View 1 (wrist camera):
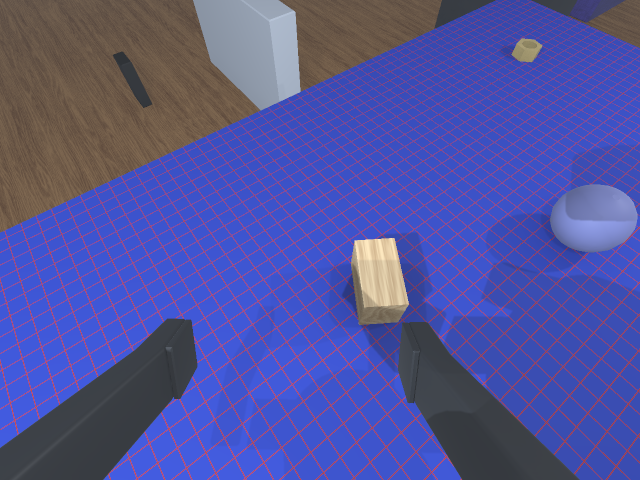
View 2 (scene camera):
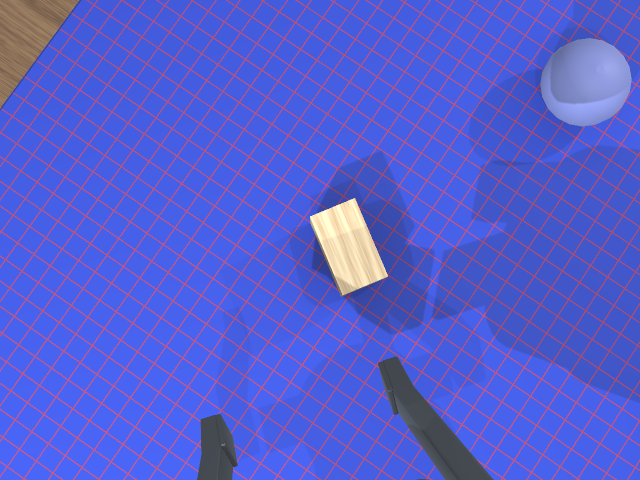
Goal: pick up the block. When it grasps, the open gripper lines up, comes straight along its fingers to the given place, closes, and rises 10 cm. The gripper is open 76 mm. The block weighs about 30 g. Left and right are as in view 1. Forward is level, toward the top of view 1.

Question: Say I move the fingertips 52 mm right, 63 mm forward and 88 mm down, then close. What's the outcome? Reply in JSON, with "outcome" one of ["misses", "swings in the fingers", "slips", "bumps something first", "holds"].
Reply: {"outcome": "holds"}
